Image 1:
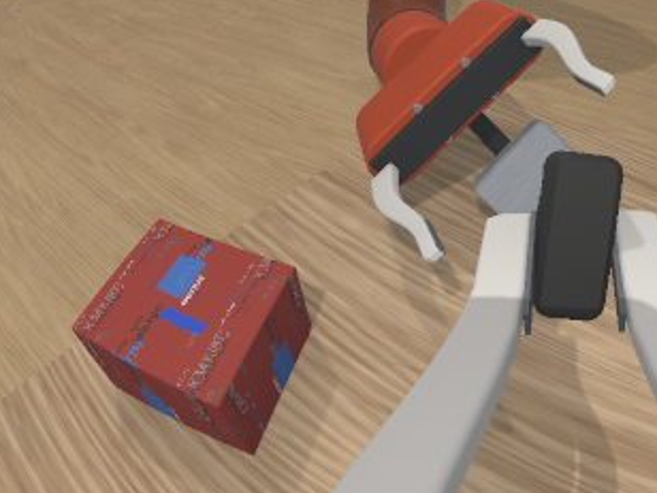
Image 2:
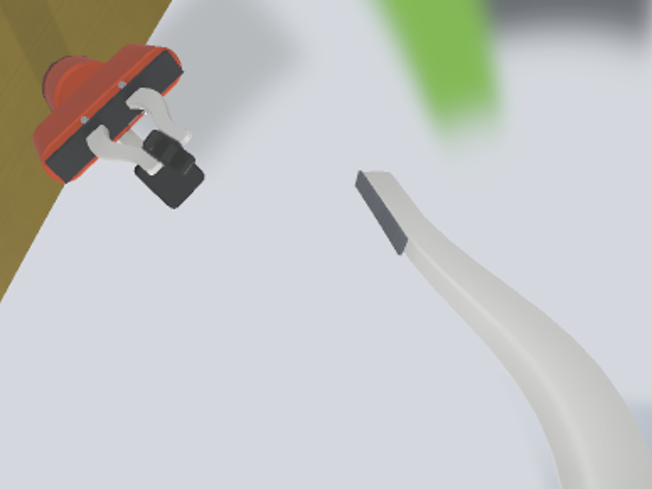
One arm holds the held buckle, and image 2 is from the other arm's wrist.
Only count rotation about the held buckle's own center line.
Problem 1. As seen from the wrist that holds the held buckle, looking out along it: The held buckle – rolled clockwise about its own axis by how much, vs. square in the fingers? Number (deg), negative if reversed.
+9
